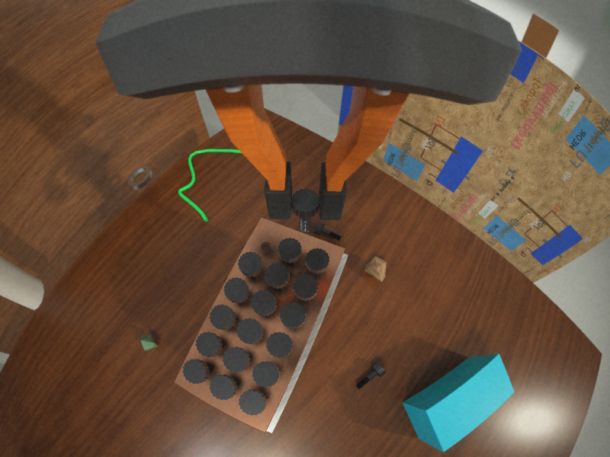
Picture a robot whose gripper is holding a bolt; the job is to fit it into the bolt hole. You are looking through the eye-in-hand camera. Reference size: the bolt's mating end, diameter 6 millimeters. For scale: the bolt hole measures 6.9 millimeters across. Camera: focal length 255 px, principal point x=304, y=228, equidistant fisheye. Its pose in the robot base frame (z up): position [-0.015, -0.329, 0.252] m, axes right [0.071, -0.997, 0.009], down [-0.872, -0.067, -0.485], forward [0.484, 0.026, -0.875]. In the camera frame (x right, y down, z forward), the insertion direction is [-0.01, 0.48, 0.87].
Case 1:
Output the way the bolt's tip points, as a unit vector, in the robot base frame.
[0.00, 0.00, -1.00]
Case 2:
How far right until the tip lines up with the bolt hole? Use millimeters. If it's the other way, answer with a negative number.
-26
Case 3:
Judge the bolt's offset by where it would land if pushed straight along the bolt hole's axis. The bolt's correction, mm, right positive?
-26 mm
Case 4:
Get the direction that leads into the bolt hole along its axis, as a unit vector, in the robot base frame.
[0.00, 0.00, -1.00]
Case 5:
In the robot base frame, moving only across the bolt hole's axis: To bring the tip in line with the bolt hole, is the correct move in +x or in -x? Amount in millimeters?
-x, 4 mm
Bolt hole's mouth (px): x=265, y=246
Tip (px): x=304, y=228
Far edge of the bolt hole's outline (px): x=265, y=241
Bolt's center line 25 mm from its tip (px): x=305, y=204
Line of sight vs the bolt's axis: 29 degrees
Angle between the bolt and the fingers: 0 degrees
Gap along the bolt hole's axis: 20 mm
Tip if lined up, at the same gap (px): x=261, y=232
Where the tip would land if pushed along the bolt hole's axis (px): x=304, y=243
